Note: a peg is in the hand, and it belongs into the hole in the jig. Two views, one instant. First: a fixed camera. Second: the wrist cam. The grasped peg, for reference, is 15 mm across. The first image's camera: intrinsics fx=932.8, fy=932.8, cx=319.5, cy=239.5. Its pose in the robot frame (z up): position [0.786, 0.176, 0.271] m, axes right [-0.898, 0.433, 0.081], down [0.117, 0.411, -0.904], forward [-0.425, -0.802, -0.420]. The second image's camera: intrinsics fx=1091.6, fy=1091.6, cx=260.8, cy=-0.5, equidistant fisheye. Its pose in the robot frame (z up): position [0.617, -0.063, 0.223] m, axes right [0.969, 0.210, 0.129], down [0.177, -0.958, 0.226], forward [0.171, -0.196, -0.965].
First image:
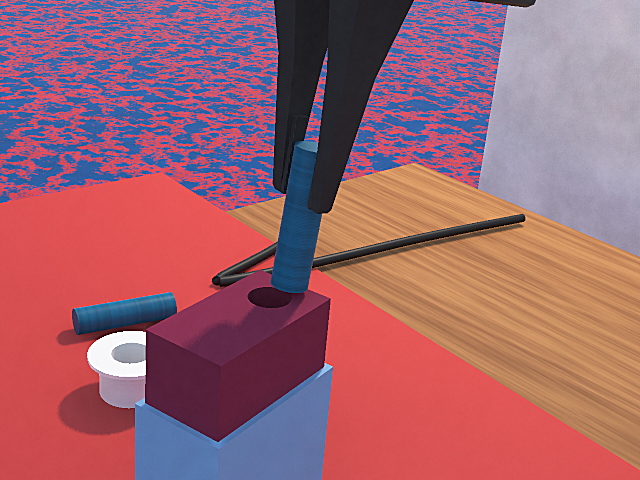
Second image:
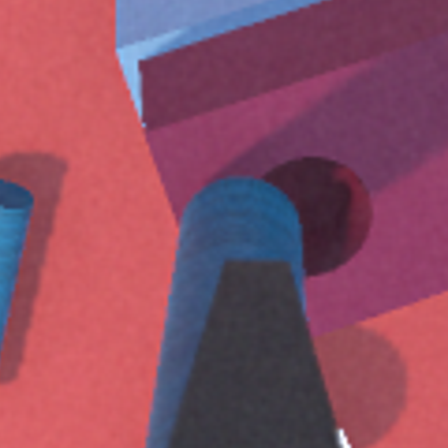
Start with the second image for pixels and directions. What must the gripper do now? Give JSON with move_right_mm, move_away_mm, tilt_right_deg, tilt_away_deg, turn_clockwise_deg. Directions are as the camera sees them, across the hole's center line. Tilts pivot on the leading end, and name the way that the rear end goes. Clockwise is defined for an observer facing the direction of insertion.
{"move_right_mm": 8.6, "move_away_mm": 2.9, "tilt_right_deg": 7, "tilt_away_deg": 2, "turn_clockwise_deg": 0}
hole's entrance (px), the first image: [269, 297]
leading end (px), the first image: [289, 284]
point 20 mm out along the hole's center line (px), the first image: [272, 251]
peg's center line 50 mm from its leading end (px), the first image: [311, 164]
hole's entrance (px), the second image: [307, 218]
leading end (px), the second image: [240, 231]
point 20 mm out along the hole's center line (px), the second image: [337, 291]
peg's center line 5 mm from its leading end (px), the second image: [239, 249]
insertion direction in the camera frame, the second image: [-0.13, -0.23, 0.97]
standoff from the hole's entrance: 3.3 mm
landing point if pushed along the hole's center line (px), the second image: [237, 221]
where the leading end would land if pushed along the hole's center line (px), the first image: [288, 292]
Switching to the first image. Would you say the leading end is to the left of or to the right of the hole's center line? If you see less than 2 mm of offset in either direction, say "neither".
right
